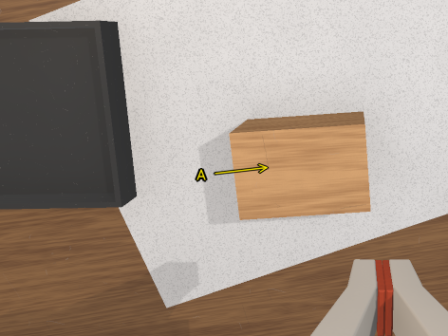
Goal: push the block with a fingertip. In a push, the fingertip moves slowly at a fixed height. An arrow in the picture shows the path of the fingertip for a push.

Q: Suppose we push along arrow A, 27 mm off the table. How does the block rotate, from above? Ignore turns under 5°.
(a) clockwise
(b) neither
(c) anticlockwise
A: b
